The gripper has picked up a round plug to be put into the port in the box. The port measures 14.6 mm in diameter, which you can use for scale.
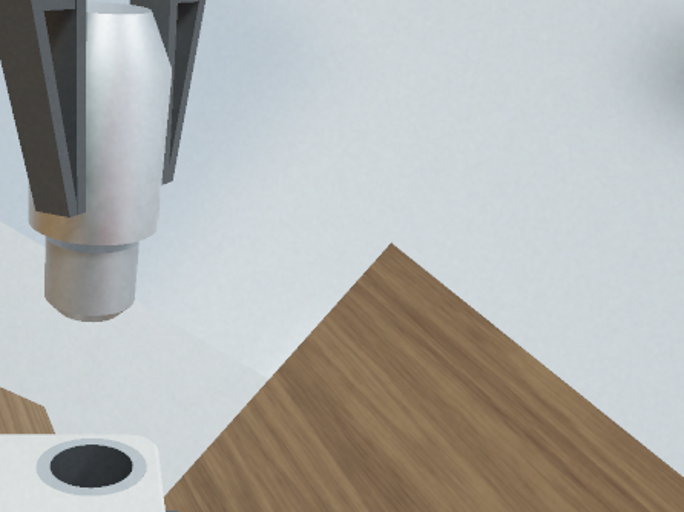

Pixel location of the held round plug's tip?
(89, 308)

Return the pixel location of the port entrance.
(91, 465)

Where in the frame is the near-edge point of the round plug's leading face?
(89, 322)

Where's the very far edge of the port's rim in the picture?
(91, 444)

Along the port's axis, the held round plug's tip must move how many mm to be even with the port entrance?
29 mm

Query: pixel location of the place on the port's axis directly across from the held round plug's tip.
(90, 308)

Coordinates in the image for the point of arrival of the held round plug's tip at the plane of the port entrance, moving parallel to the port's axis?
(90, 465)

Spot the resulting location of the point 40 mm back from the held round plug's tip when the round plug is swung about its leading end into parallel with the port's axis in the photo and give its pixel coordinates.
(86, 26)

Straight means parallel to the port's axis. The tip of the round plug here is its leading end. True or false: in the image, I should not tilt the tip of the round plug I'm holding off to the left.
True

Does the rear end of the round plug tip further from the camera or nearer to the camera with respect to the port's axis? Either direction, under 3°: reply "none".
Nearer

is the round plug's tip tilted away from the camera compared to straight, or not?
yes

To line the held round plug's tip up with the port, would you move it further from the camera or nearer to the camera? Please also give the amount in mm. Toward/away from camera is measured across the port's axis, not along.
0 mm

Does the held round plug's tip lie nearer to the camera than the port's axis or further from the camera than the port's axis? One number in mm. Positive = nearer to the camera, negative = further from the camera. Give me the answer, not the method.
0
